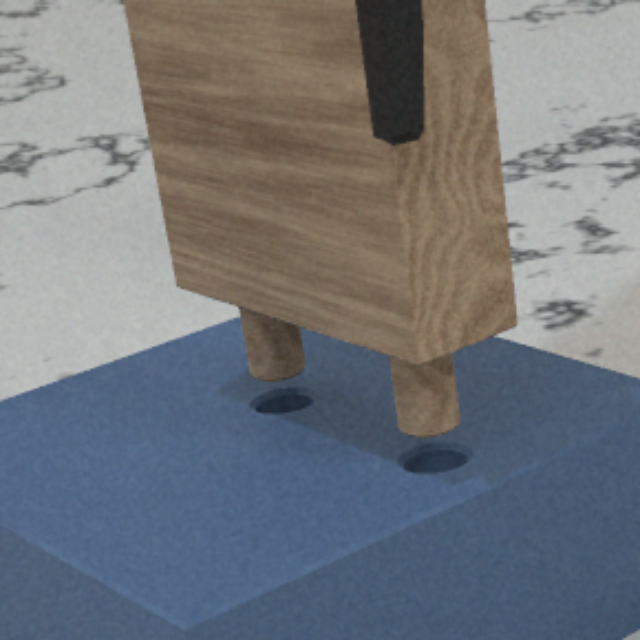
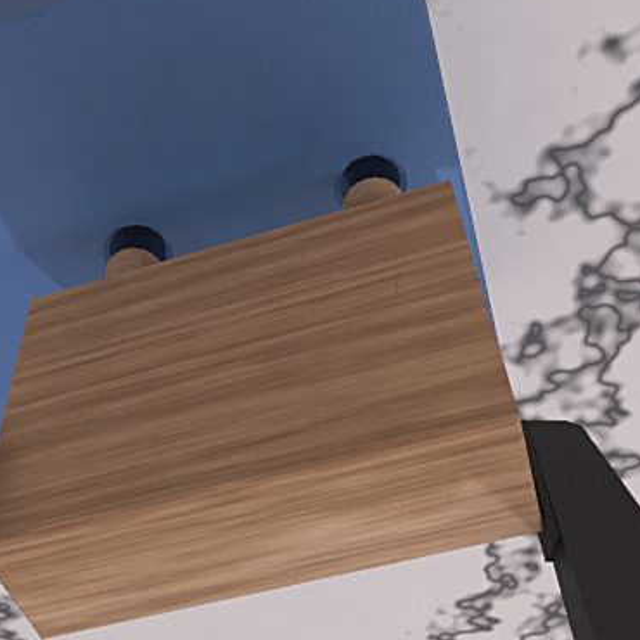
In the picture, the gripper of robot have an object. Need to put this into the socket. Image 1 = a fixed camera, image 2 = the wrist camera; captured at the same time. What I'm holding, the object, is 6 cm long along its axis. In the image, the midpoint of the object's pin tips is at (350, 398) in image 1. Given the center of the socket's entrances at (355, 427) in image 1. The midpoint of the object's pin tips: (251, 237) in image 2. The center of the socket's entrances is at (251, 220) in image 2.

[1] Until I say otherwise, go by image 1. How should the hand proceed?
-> It's lined up and straight, so guide it straight in.
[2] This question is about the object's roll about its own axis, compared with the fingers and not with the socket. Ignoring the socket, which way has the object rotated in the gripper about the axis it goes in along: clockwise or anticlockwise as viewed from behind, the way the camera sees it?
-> anticlockwise
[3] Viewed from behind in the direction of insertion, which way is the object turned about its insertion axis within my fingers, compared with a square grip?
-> Anticlockwise
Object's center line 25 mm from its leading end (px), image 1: (325, 230)
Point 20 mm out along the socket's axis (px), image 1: (336, 296)
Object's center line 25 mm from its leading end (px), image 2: (253, 341)
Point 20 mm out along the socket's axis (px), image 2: (253, 297)
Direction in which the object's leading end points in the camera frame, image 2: [-0.01, -0.67, 0.74]
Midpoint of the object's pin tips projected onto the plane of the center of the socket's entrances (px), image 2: (251, 221)
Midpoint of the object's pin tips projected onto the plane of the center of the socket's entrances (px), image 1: (354, 427)
